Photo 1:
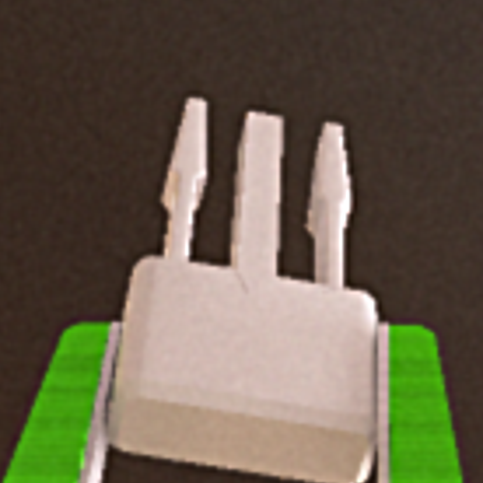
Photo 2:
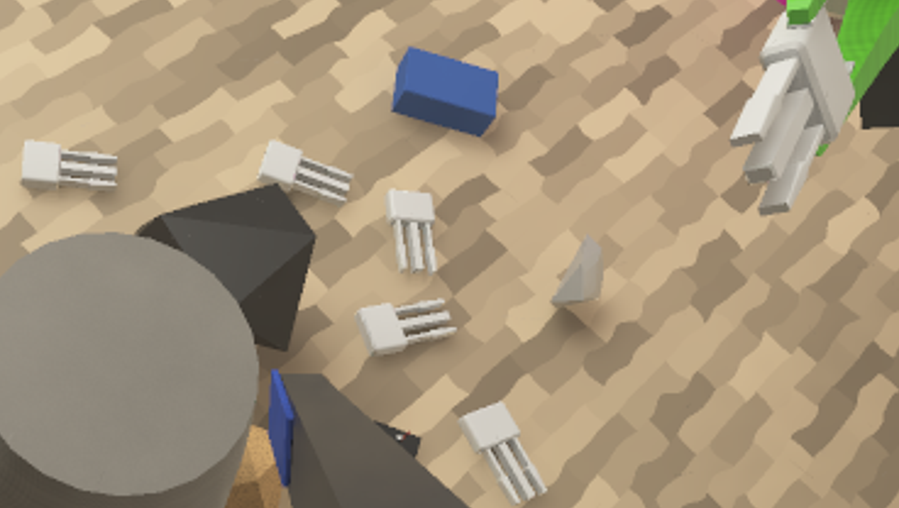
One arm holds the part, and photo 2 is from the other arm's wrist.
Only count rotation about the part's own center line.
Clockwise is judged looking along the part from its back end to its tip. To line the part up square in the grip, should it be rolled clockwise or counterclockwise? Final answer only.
counterclockwise
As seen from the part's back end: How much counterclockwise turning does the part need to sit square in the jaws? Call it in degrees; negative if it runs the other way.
13
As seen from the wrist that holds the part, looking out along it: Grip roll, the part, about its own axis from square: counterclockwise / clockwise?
clockwise
